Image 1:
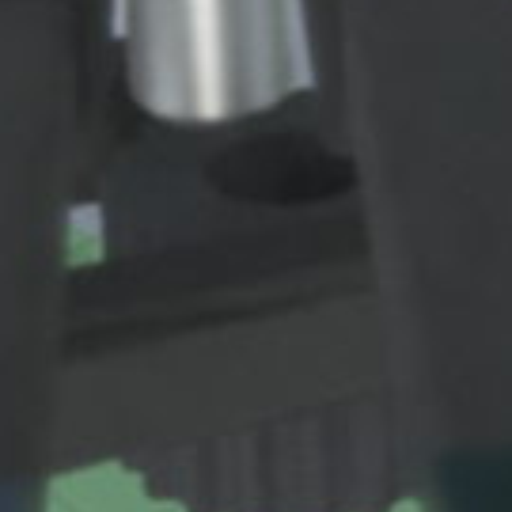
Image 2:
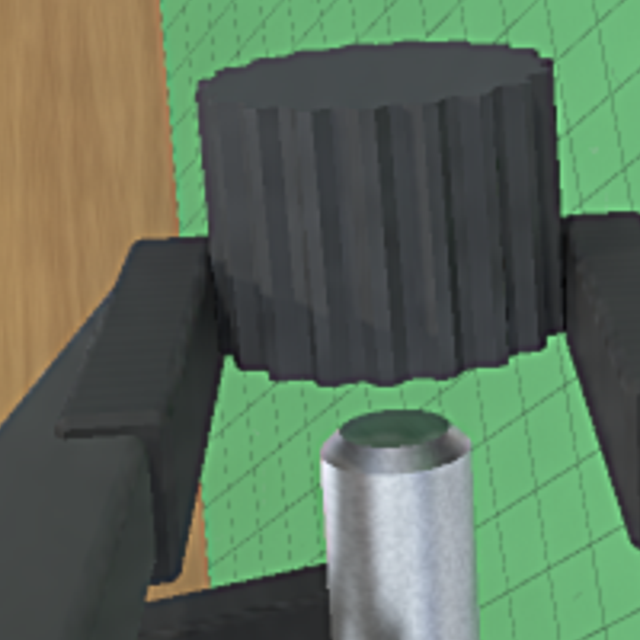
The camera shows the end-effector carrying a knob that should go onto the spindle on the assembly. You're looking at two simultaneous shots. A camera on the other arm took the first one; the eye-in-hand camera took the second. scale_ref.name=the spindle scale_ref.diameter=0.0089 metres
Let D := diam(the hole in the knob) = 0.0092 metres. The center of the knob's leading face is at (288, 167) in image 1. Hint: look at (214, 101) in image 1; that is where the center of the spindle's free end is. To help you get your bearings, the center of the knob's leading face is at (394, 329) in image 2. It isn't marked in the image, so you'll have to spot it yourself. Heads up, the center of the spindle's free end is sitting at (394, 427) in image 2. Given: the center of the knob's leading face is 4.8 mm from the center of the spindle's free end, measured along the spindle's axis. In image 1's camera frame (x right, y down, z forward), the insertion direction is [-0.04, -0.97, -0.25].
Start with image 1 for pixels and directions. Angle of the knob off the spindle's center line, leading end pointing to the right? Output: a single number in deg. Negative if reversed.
-0.2
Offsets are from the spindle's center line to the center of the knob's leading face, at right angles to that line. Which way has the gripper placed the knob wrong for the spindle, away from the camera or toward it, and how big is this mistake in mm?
Away from the camera, 1.2 mm.
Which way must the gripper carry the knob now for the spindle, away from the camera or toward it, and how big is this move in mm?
Toward the camera, 1.2 mm.
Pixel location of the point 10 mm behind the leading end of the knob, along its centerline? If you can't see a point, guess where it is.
(297, 332)
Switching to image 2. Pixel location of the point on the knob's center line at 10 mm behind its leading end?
(382, 167)
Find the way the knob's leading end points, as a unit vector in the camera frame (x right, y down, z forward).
[0.06, 0.98, 0.21]
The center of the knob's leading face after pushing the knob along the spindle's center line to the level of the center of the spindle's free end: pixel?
(398, 404)
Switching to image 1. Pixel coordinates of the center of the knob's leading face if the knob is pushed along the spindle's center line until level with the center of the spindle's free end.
(284, 86)
